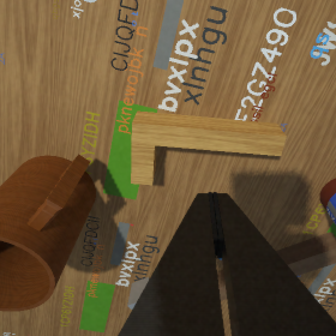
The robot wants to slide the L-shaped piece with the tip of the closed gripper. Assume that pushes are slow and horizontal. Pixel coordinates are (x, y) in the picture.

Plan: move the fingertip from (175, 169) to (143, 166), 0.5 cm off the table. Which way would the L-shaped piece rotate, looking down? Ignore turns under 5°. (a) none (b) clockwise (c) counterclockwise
b

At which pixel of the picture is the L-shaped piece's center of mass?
(191, 139)

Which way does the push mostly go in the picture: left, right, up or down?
left
